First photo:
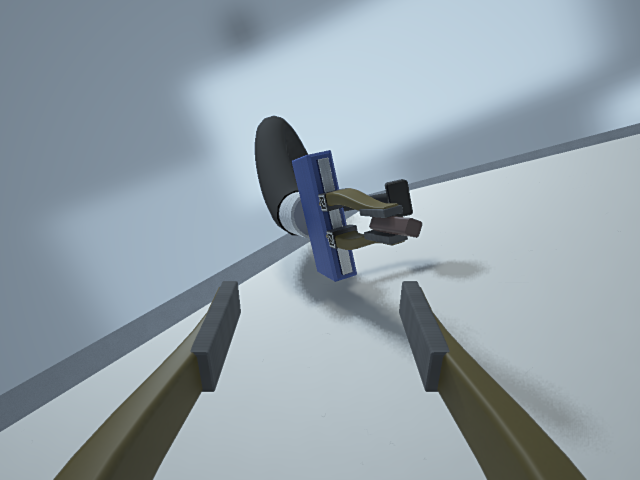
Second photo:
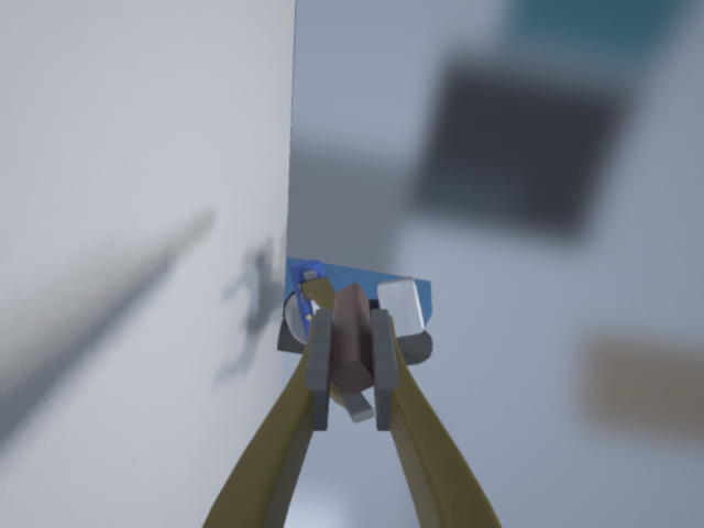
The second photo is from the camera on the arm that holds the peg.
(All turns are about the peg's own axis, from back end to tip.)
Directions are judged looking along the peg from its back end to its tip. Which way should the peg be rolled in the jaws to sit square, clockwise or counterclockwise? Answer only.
clockwise

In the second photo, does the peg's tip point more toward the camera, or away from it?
away
